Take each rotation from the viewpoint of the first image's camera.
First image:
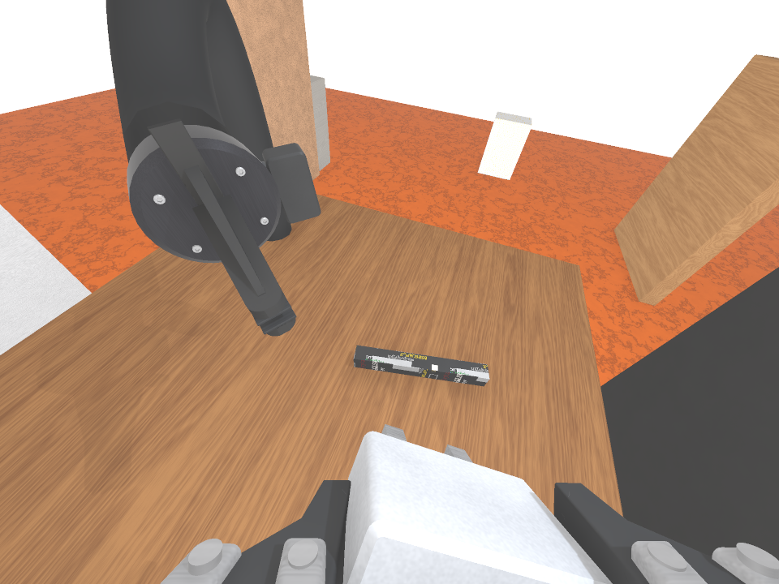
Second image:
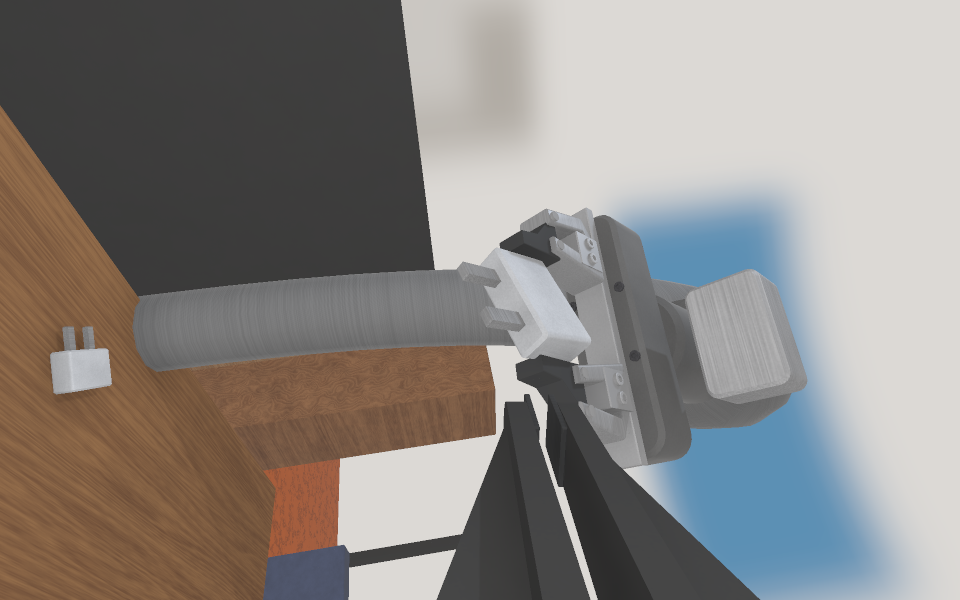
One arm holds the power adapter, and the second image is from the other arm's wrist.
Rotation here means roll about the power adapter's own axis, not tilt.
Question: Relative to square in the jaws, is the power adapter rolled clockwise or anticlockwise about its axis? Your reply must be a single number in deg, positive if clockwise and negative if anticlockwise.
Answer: 19
